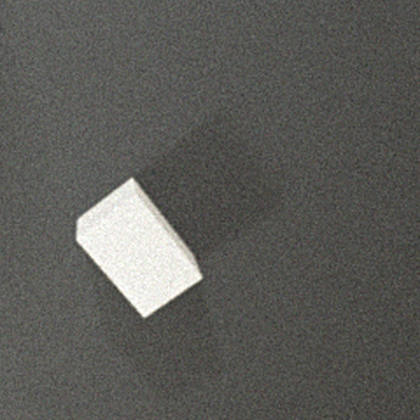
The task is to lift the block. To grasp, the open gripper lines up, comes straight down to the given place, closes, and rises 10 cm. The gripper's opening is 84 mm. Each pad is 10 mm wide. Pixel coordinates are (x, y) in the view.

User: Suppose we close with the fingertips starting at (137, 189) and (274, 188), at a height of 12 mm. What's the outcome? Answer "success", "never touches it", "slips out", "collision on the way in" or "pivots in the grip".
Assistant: collision on the way in
